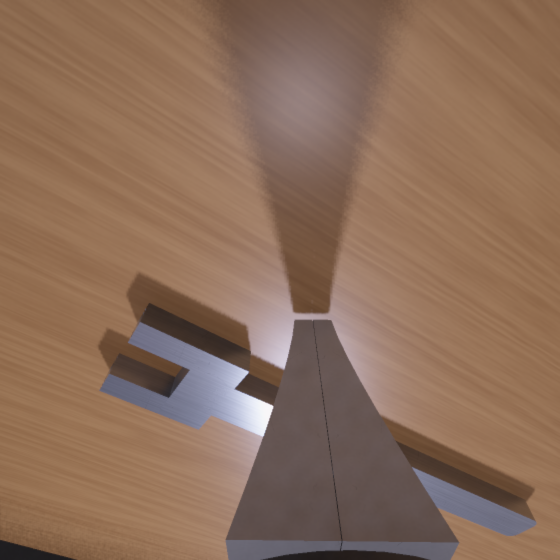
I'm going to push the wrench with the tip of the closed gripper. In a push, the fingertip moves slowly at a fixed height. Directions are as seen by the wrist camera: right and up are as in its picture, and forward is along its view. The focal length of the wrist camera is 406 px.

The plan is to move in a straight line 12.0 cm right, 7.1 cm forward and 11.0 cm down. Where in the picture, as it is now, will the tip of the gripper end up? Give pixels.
(517, 506)

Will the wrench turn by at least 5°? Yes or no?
No

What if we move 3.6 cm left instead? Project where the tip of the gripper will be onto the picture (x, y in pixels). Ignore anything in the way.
(217, 325)
